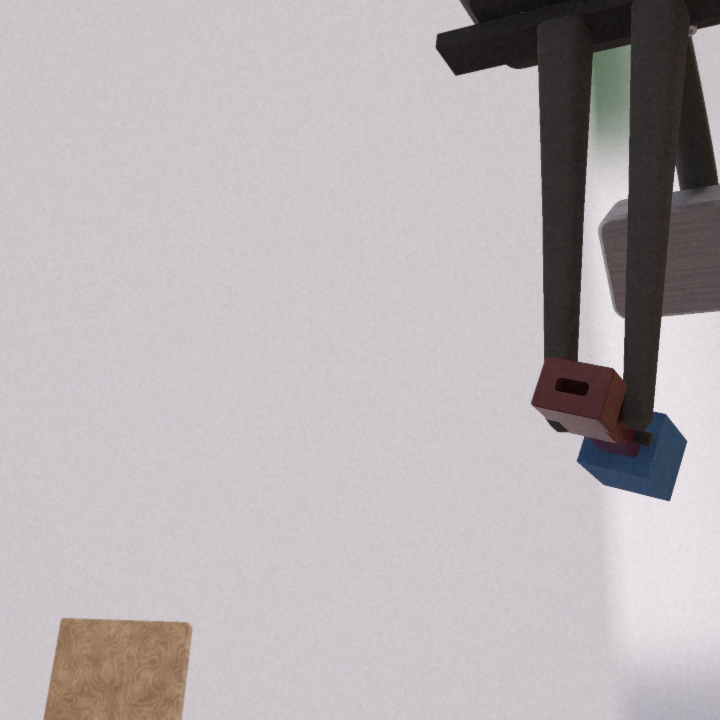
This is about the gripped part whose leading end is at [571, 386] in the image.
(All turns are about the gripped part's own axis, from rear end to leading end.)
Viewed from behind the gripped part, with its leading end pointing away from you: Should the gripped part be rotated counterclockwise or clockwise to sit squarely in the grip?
clockwise

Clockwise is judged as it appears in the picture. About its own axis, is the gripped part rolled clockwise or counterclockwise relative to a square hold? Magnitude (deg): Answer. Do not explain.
15 degrees clockwise

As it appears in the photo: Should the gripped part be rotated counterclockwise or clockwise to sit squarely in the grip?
counterclockwise

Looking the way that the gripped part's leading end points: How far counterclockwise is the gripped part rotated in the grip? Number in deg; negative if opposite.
15
